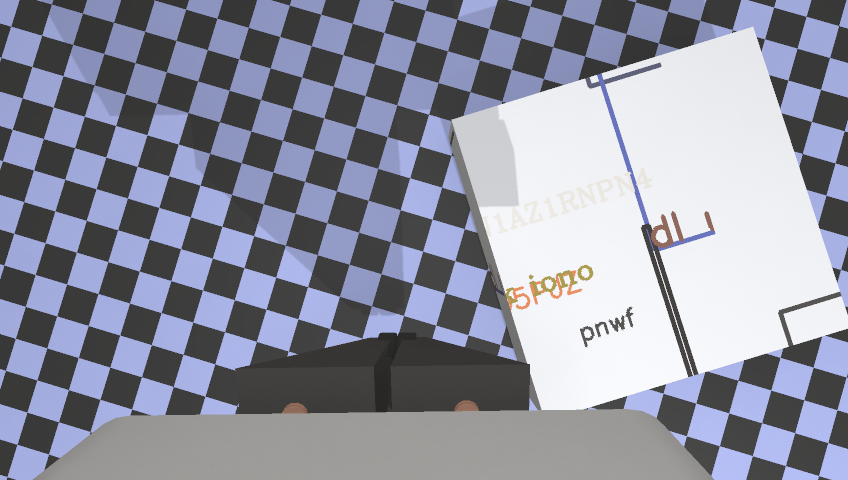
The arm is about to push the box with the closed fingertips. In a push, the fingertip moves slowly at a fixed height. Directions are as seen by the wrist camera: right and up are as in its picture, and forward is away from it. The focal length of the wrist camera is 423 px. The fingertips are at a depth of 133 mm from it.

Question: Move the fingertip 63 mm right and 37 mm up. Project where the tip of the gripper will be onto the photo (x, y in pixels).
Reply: (600, 240)

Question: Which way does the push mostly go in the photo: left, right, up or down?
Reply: right

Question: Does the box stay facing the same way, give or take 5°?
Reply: Yes

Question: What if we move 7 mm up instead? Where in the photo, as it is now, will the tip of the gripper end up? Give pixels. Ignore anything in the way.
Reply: (398, 333)

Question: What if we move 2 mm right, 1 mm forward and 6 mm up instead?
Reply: (404, 337)
